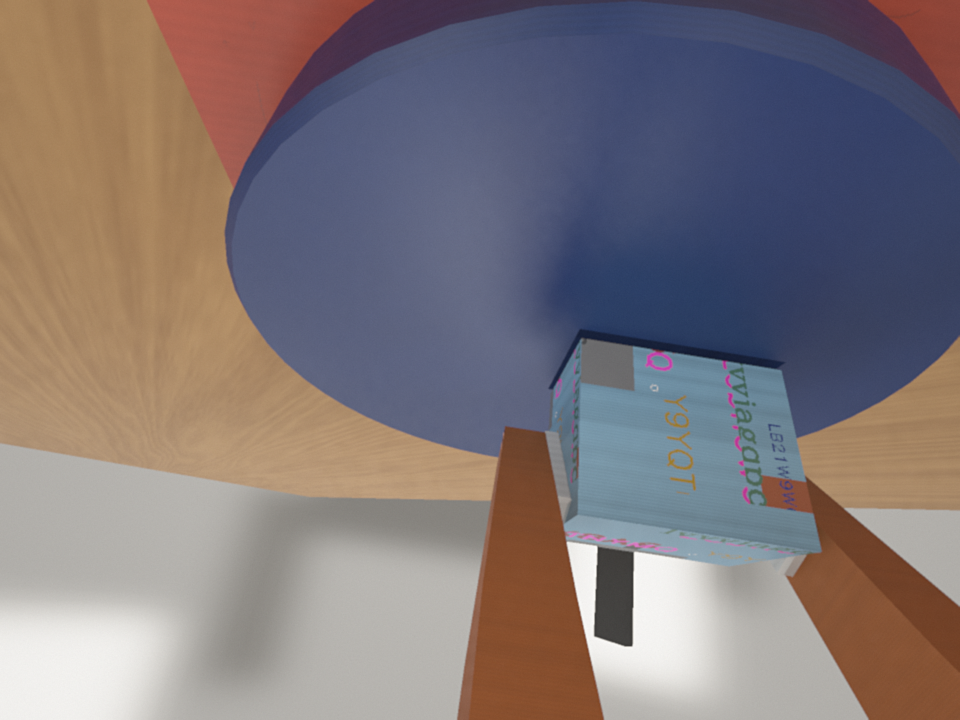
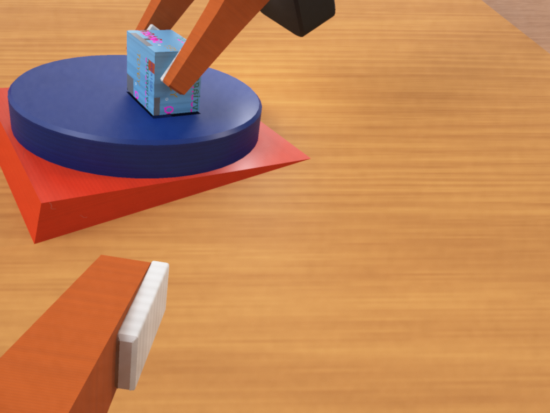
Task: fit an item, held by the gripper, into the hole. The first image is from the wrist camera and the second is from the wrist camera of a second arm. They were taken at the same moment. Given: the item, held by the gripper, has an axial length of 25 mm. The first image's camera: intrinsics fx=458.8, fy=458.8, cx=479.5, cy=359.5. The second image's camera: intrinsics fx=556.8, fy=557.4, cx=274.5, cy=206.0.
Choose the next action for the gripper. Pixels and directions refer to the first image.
It's lined up and straight, so slide it straight in.
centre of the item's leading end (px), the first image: x=653, y=383
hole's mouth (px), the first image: x=653, y=377
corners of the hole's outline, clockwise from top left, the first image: x=579, y=328, x=786, y=362, x=711, y=414, x=547, y=389
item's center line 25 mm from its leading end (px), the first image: x=663, y=543
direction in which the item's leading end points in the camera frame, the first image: [0.13, -0.86, 0.49]
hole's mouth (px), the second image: x=162, y=102
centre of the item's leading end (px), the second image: x=162, y=100
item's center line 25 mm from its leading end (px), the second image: x=163, y=40
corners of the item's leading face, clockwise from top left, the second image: x=127, y=89, x=169, y=86, x=199, y=111, x=153, y=115
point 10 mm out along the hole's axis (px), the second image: x=163, y=79
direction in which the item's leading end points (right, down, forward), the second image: [-0.13, 0.86, 0.50]
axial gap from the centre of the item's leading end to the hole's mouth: 1 mm
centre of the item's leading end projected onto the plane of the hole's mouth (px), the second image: x=162, y=102
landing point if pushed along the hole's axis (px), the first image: x=653, y=377
